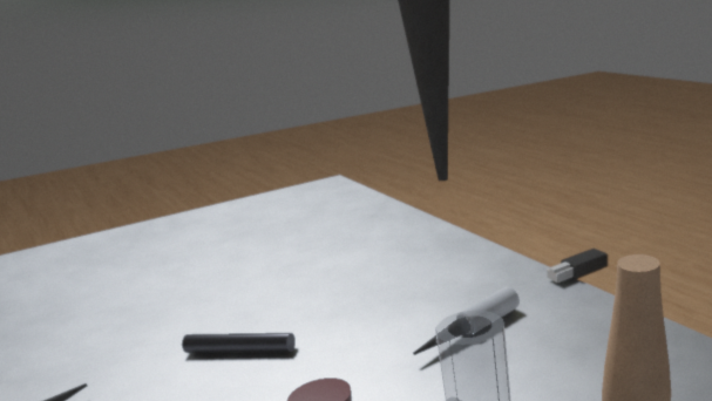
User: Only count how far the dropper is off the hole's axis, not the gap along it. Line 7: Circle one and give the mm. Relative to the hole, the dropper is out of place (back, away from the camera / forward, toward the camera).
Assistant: Forward, toward the camera, 5 mm

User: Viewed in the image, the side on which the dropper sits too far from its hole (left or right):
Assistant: Left

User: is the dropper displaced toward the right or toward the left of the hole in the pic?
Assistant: toward the left

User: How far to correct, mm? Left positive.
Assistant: -2 mm
